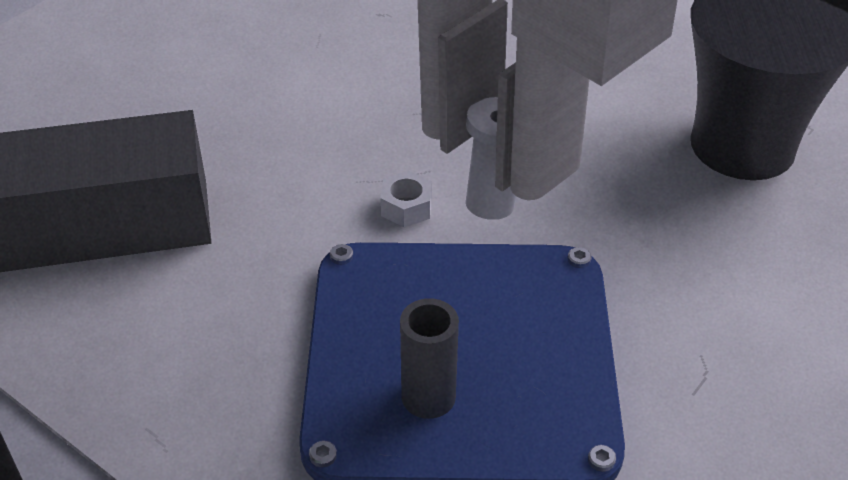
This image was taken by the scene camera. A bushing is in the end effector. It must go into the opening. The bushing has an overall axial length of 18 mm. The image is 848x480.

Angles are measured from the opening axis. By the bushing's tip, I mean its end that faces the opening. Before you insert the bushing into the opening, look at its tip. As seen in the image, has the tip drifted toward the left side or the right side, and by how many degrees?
The left side, 4 degrees

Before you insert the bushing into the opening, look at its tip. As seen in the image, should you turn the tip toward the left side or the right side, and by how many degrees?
The right side, 4 degrees

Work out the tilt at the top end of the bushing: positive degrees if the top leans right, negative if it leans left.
+4°

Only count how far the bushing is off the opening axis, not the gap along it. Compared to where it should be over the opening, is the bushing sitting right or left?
right

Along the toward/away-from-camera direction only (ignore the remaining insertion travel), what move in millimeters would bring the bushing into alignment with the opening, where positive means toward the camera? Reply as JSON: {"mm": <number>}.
{"mm": -10.5}

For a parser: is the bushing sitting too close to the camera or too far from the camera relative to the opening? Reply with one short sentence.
It is too close to the camera.

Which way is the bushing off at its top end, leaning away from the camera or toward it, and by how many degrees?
Away from the camera, 5°

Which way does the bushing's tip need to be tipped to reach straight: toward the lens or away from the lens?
Away from the lens, by 5°.
